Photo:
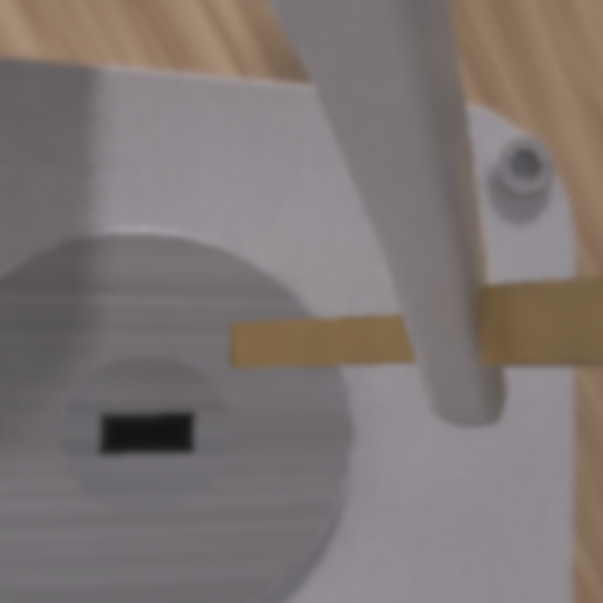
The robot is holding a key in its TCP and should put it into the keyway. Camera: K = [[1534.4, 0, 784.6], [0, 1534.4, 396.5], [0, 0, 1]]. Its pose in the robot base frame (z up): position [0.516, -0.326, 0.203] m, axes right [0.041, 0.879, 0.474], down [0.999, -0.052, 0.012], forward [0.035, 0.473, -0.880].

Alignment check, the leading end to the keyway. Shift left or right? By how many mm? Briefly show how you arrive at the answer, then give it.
Leading end at [242, 347], keyway at [147, 433]
Gap along the axis ≈ 28.5 mm
Pushed straight in, it lands at [183, 353]
Its miss has a component of 36.3 px right
Scale that way ≈ 13.76 px/mm
Offset = 36.3 / 13.76 = 2.6 mm
Final answer: left, 2.6 mm
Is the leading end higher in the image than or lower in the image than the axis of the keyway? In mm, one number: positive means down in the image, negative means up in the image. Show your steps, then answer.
Leading end at [242, 347], keyway at [147, 433]
Gap along the axis ≈ 28.5 mm
Pushed straight in, it lands at [183, 353]
Its miss has a component of 80.1 px up in the image
Scale that way ≈ 12.84 px/mm
Offset = 80.1 / 12.84 = 6.2 mm
Final answer: -6.2
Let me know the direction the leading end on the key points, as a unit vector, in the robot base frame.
[-0.01, -0.51, -0.86]
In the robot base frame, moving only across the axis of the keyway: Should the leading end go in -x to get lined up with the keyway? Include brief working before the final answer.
Move right ≈ -2.6 mm, along [0.05, 1.00, 0.00]
Move down in the image ≈ 6.2 mm, along [1.00, -0.05, 0.00]
x: -2.6 × 0.05 + 6.2 × 1.0 = 6.1 mm
Final answer: no
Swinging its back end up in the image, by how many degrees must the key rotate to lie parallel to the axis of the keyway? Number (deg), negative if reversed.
-1
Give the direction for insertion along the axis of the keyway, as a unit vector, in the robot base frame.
[0.00, 0.00, -1.00]
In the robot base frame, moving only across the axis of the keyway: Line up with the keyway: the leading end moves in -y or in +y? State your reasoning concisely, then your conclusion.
Move right ≈ -2.6 mm, along [0.05, 1.00, 0.00]
Move down in the image ≈ 6.2 mm, along [1.00, -0.05, 0.00]
y: -2.6 × 1.0 + 6.2 × -0.05 = -2.9 mm
Final answer: -y
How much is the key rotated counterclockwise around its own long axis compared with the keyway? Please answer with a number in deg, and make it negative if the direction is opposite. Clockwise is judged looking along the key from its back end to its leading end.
1
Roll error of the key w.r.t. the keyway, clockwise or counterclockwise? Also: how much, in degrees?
counterclockwise, 1°
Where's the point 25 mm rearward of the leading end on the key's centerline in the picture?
[558, 334]
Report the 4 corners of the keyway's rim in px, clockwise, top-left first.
[99, 412], [194, 412], [194, 453], [99, 454]
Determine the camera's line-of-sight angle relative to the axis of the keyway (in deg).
6°
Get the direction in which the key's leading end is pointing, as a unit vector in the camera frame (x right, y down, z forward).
[-0.86, 0.01, 0.51]
